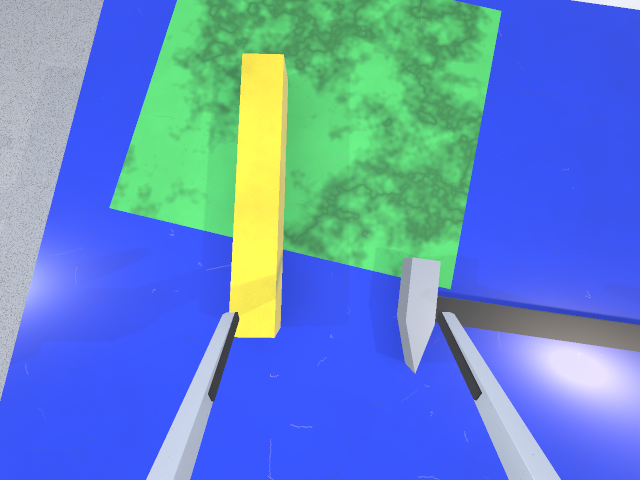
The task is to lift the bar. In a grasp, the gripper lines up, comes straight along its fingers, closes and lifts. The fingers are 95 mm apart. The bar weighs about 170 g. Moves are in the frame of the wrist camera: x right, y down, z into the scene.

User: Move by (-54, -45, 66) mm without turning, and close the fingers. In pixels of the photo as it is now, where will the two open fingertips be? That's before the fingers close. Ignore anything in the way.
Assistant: (193, 227) and (322, 228)

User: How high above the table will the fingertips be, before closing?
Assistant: 19 mm

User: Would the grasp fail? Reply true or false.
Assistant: false
